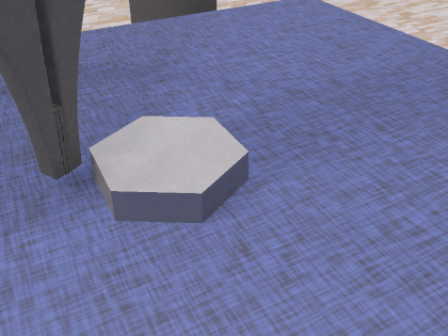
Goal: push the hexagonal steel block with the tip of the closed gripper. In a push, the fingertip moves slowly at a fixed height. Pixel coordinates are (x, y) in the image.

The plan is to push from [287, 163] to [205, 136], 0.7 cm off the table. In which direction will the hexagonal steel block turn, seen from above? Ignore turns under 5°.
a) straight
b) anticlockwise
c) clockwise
b
